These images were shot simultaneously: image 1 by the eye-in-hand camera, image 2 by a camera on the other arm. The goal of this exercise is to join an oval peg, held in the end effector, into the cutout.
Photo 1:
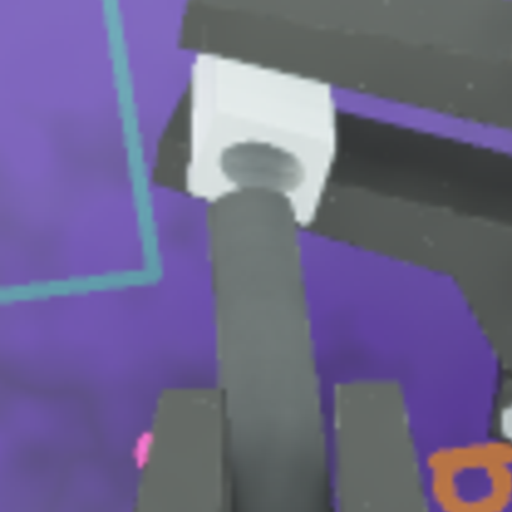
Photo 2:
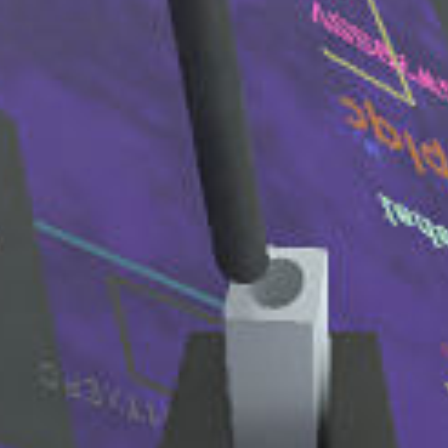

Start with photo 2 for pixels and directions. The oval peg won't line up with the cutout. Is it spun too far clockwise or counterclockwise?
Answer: It's spun 19° too far counterclockwise.
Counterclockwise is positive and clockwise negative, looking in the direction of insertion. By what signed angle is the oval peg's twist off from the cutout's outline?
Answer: +19°
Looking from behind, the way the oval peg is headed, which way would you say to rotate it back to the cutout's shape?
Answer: Clockwise.
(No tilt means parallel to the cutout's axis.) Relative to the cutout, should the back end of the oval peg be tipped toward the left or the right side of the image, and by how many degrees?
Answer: Toward the right side, 5 degrees
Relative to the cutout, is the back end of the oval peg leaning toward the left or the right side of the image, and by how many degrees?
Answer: Toward the left side, 5 degrees
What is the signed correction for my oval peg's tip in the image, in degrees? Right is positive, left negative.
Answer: -5°
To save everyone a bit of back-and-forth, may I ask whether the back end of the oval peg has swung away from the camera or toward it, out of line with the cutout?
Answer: Toward
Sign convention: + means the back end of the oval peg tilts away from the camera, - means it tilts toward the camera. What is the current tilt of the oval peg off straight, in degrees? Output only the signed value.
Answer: -4
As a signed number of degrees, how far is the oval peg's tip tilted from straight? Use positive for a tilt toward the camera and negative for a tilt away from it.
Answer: -4°
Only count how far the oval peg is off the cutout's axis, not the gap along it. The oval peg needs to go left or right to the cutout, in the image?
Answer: Right
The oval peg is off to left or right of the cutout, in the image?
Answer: Left
